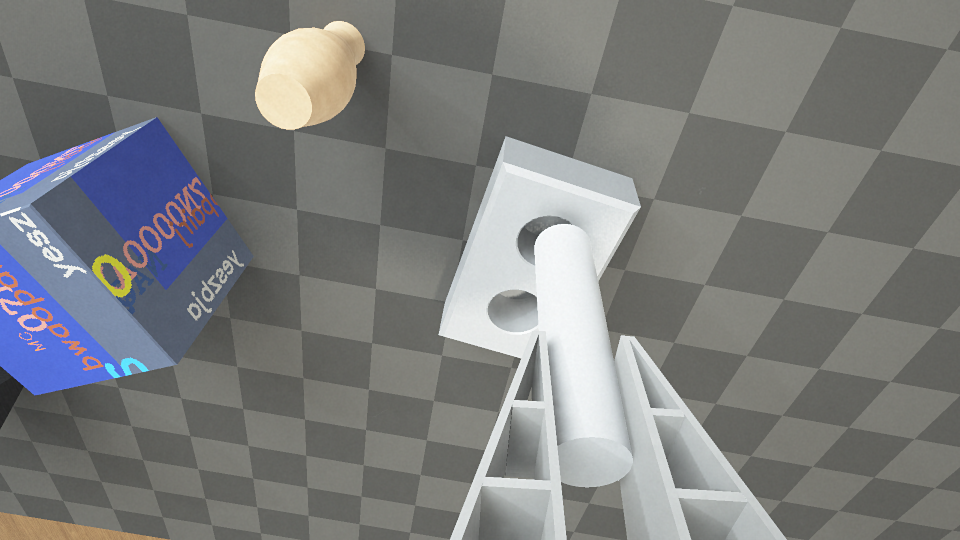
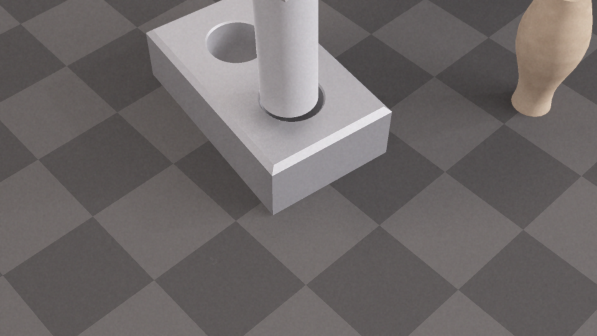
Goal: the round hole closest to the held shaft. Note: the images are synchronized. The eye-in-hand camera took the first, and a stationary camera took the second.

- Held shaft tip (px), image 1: [562, 247]
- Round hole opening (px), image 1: [548, 243]
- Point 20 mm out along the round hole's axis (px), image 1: [549, 282]
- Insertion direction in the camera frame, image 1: [0.08, -0.59, 0.80]
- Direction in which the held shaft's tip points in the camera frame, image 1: [0.05, -0.61, 0.79]
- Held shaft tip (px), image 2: [289, 96]
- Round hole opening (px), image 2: [291, 97]
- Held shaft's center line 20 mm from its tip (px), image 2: [287, 46]
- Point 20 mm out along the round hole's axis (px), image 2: [292, 48]
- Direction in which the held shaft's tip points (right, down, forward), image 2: [0.02, 0.62, 0.78]
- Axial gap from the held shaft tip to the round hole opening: 5.1 mm
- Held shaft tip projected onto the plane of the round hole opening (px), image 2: [289, 107]
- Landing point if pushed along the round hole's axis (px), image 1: [561, 238]

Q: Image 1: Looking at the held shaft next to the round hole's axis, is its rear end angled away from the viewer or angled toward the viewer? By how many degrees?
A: 1 deg away

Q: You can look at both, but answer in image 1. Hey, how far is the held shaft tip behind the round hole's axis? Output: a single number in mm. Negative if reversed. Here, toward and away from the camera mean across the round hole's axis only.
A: -1.7

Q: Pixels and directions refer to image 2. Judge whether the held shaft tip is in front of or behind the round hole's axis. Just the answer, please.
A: In front

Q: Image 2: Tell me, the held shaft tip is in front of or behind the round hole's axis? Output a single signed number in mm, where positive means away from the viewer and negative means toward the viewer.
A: -4.6
